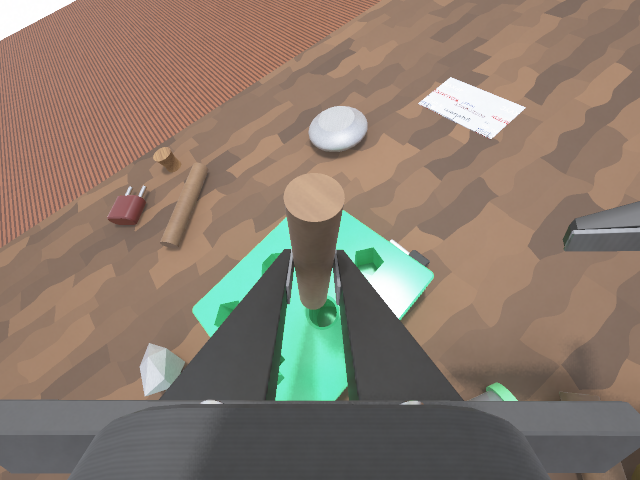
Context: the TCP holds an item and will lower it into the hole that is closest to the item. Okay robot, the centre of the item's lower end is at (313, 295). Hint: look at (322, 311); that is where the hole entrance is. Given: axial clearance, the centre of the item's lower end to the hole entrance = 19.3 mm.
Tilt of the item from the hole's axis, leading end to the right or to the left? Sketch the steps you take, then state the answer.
Leading end at (313, 295)
50 mm back along its center line: (313, 263)
If it were straight, that would be at (290, 268)
The difference has a component of 22.5 px to the right
At about 2.24 px/mm, that's 22.5 / 2.24 = 10.0 mm
Its rear end leans asin(10.0 / 50) = 12° that way, so its leading end points to the left
So: left
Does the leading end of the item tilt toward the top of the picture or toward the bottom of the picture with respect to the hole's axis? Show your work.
Leading end at (313, 295)
50 mm back along its center line: (313, 263)
If it were straight, that would be at (290, 268)
The difference has a component of 4.8 px toward the top of the picture
At about 2.18 px/mm, that's 4.8 / 2.18 = 2.2 mm
Its rear end leans asin(2.2 / 50) = 3° that way, so its leading end points toward the bottom of the picture
So: down
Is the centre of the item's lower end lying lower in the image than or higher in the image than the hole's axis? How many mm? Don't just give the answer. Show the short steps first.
Leading end at (313, 295), hole at (322, 311)
Gap along the axis ≈ 19.3 mm
Pushed straight in, it lands at (318, 302)
Its miss has a component of 9.5 px toward the top of the picture
Scale that way ≈ 1.53 px/mm
Offset = 9.5 / 1.53 = 6.2 mm
So: 6.2 mm higher
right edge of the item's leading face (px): (327, 295)
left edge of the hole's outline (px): (308, 312)
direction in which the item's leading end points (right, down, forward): [-0.01, 0.49, 0.87]
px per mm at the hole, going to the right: 1.5
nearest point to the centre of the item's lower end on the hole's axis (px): (316, 305)
